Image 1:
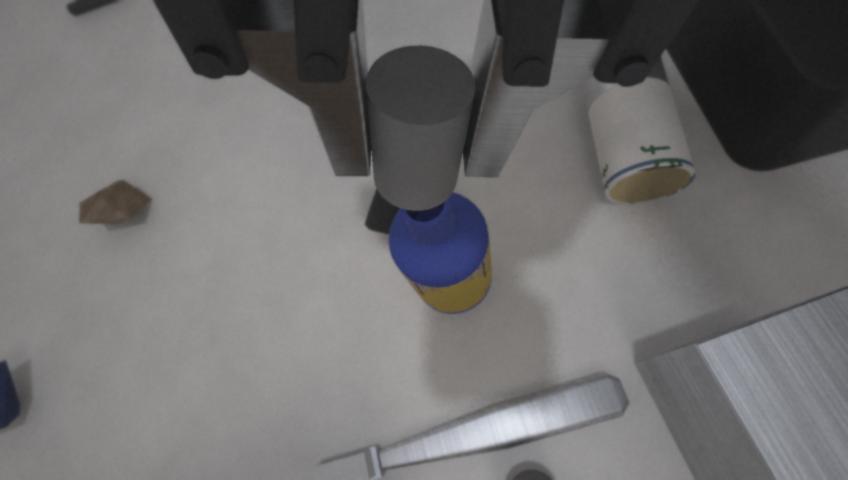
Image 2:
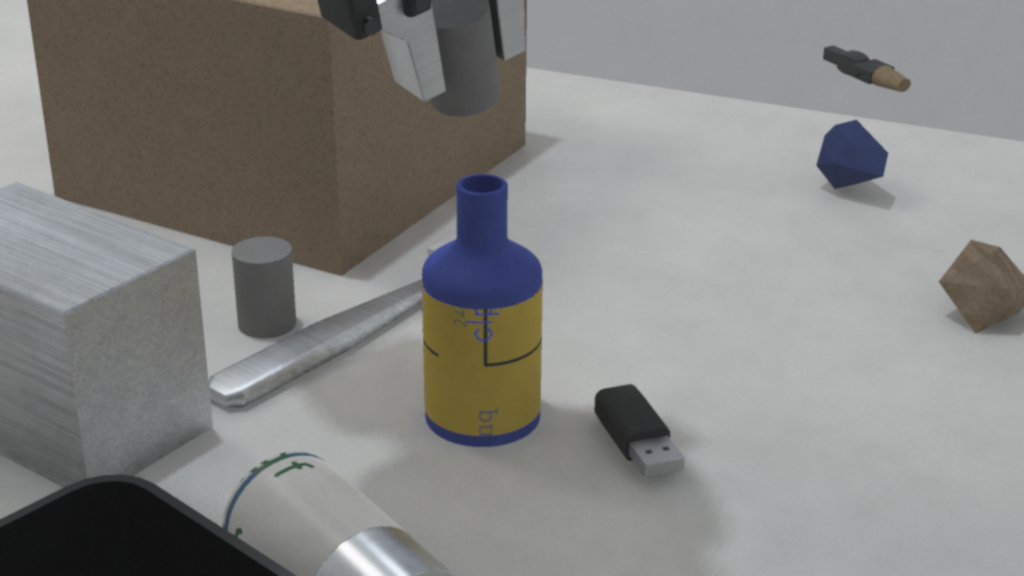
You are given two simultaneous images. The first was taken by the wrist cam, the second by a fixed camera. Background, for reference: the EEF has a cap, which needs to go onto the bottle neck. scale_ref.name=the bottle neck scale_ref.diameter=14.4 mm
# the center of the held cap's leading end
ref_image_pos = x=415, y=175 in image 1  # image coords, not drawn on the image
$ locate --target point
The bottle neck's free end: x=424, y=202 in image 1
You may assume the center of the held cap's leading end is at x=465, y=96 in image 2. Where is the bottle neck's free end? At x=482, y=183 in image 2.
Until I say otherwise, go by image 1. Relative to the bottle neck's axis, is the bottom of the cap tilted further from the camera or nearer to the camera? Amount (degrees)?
nearer, 3°
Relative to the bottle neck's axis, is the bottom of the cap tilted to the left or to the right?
left
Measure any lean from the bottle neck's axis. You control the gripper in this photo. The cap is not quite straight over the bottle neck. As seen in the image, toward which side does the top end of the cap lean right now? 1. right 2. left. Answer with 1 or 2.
1
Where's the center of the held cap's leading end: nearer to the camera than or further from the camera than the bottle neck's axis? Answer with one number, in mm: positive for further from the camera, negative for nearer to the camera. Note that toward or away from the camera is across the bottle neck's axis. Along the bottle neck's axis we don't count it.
-5.1
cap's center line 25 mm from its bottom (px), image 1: x=420, y=93
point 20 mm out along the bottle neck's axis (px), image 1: x=410, y=168
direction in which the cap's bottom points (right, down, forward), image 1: [-0.05, 0.46, 0.89]
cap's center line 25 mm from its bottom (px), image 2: x=453, y=17
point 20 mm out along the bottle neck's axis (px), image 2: x=481, y=116
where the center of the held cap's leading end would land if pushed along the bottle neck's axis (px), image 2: x=466, y=179
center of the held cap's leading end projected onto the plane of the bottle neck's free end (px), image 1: x=431, y=217
